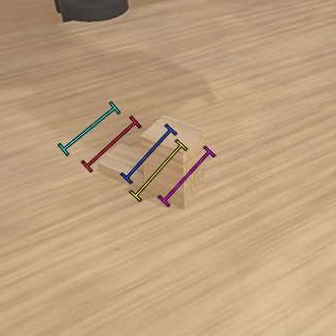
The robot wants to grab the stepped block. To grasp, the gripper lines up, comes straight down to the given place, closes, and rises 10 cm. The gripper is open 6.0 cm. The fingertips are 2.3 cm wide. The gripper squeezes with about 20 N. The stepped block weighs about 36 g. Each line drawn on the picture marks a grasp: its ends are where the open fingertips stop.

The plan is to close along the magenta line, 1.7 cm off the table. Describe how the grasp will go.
It's held firmly, and lifts cleanly.
